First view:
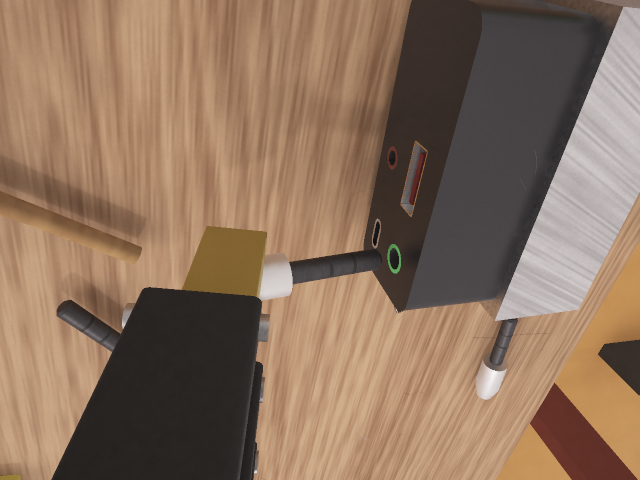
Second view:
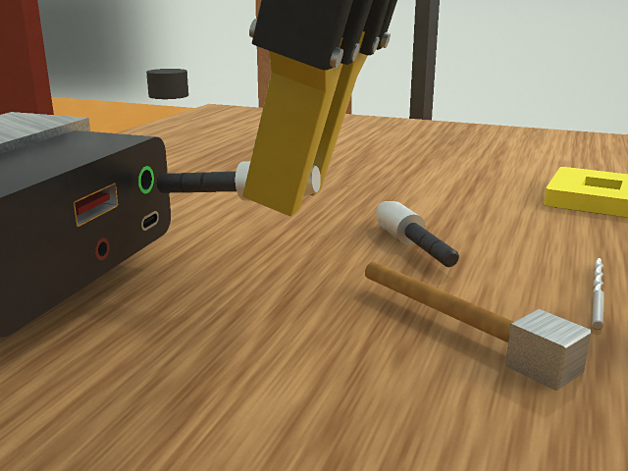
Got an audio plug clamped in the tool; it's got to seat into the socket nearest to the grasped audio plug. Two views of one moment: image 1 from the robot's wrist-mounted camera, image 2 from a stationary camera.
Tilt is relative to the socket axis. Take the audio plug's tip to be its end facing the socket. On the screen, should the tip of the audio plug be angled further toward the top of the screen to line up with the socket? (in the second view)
Yes
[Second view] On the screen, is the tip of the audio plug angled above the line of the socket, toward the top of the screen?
No
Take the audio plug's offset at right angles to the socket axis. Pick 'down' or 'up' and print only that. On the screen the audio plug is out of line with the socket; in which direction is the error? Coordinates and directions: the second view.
down
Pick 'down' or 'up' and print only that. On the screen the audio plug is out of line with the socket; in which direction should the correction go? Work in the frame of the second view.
up
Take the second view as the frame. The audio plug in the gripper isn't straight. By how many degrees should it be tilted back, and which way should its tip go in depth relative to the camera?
2°, tip toward the camera
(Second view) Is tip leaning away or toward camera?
away
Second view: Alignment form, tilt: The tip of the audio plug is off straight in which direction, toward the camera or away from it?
The tip is off straight by 2° away from the camera.
